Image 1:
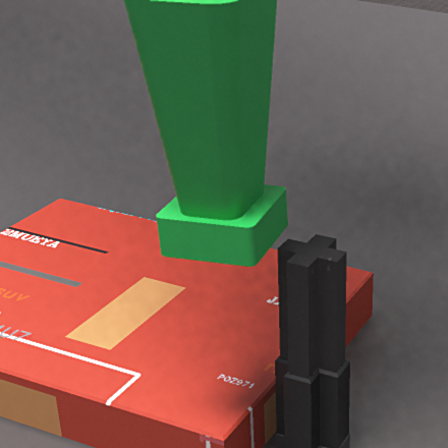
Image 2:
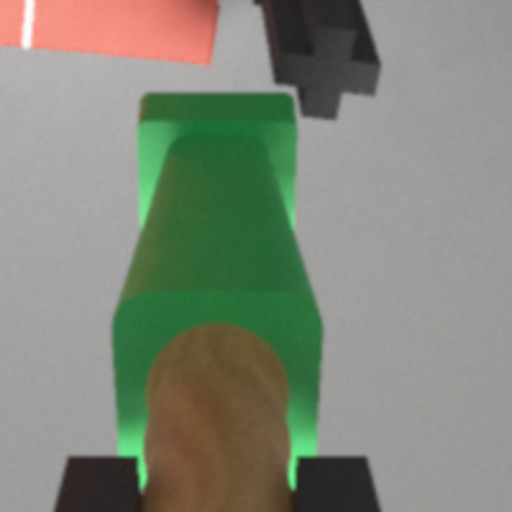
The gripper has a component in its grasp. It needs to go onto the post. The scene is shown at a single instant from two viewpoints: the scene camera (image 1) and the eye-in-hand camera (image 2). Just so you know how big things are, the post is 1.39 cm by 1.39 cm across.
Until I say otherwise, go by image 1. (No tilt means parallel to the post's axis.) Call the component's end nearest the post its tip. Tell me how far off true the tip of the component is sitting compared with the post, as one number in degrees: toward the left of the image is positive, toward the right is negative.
-2°
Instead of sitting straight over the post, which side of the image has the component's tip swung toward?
Right
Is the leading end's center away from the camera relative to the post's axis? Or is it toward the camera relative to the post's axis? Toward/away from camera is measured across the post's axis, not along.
Toward
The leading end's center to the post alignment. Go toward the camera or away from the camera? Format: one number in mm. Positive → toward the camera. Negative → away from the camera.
-4
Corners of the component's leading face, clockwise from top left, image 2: (139, 91), (295, 91), (290, 220), (144, 220)
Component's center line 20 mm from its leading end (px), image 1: (218, 147)
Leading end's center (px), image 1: (226, 240)
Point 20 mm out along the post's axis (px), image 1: (311, 163)
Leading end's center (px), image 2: (217, 157)
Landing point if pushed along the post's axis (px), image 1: (227, 261)
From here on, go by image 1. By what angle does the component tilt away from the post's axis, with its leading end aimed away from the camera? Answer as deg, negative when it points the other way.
-1
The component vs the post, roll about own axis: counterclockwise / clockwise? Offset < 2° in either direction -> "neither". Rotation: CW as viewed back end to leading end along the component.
Counterclockwise
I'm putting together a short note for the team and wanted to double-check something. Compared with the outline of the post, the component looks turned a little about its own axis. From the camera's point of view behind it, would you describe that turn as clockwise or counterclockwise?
Counterclockwise
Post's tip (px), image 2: (327, 74)
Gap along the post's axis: 5 mm
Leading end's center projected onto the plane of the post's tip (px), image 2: (215, 139)
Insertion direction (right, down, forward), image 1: [-0.04, 0.88, 0.47]
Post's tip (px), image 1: (312, 250)
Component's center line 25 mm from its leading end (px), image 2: (217, 259)
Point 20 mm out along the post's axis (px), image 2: (345, 147)
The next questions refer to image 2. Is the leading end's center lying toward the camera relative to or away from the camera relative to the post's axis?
Away
